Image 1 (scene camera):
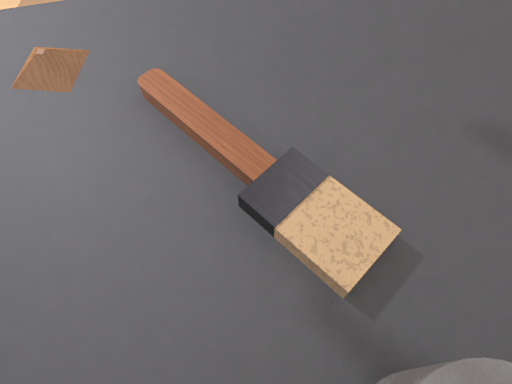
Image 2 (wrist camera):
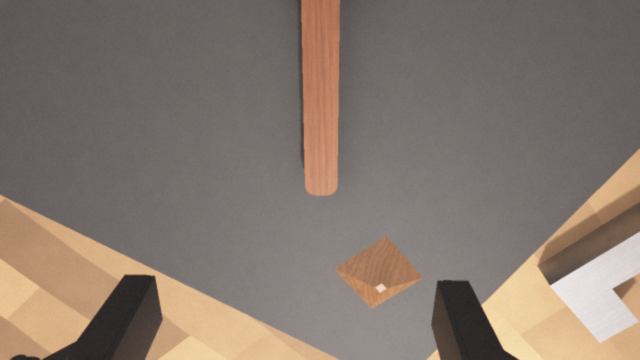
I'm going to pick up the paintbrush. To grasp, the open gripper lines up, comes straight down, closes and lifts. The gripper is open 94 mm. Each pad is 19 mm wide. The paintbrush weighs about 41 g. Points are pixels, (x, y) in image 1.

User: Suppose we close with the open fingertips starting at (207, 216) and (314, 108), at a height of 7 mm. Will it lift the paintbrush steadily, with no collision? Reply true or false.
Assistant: true
